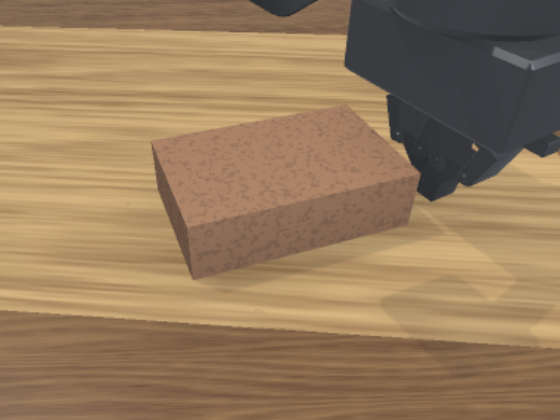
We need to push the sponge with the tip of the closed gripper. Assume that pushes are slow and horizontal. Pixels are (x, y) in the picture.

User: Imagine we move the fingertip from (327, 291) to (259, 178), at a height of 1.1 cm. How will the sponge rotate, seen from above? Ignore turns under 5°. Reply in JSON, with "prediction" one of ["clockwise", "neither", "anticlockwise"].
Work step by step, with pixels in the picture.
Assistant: In the picture, it goes mostly up.
The center of mass is at (278, 182). Projected to the push's height, it's at (278, 188).
The push's line passes left of the center of mass.
Pushing up, left of the center of mass, turns it clockwise.
Answer: {"prediction": "clockwise"}
